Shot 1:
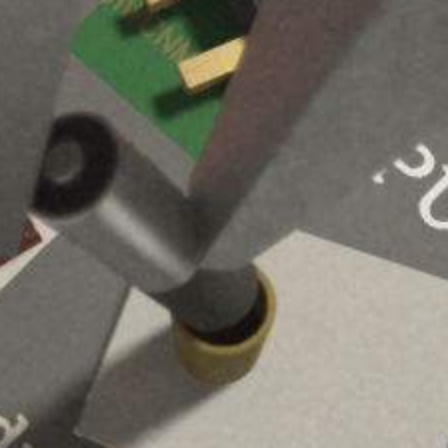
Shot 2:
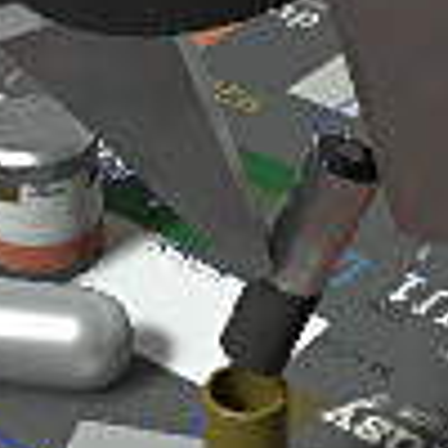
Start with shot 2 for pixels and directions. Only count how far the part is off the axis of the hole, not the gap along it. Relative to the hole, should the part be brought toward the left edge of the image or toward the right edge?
It should be brought toward the left edge.

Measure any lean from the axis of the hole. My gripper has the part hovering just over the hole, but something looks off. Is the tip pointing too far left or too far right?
Too far left.

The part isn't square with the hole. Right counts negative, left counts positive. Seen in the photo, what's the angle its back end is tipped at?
-21°

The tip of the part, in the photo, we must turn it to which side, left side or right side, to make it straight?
right

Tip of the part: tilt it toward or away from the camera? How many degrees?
Toward, 3°
